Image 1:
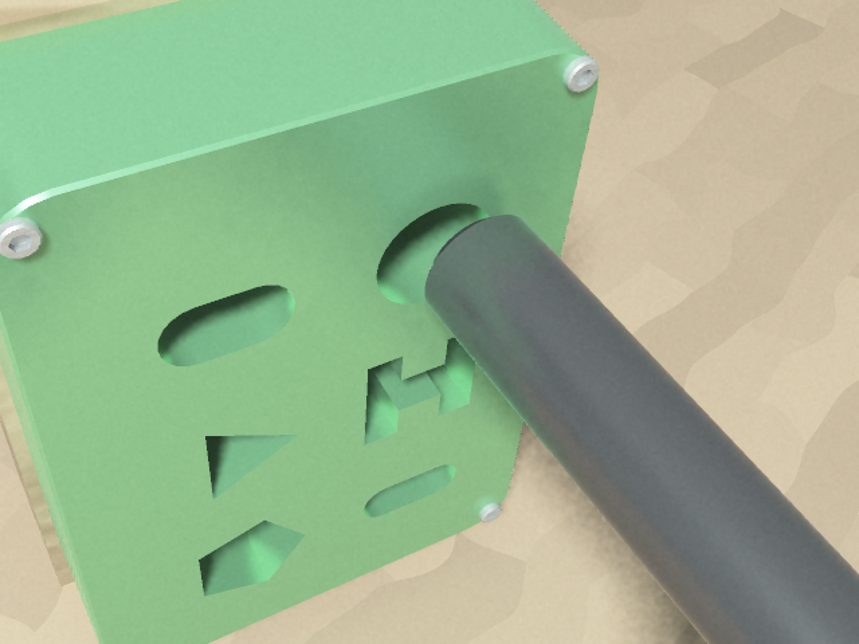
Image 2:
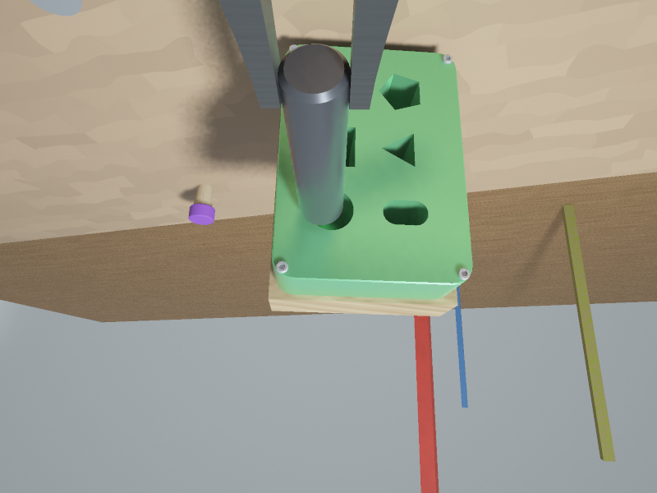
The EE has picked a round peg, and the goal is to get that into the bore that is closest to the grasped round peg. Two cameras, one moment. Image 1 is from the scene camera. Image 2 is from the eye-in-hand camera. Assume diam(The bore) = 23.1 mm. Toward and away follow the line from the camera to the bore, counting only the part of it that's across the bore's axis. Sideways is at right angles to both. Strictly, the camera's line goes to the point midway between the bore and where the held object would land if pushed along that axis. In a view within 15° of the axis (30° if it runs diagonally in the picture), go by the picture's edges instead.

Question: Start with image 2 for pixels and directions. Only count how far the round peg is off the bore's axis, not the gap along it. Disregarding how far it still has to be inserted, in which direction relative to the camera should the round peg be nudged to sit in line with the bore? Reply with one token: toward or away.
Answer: away
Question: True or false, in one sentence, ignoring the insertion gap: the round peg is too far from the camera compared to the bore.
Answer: False, it is not too far from the camera.
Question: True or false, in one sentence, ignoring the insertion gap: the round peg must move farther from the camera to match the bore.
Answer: True, it must move farther from the camera.
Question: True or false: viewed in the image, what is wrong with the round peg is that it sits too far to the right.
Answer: False
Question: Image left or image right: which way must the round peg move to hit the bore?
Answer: Image right
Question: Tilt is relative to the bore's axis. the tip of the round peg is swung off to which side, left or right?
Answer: right
